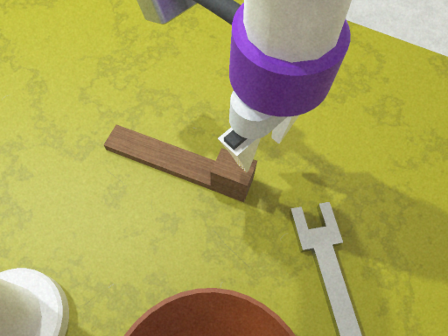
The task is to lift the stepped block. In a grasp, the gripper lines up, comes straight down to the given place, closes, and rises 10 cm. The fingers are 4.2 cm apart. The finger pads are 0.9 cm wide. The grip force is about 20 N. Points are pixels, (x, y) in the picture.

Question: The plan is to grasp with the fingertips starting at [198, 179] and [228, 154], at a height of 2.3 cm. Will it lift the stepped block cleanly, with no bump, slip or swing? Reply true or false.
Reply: false
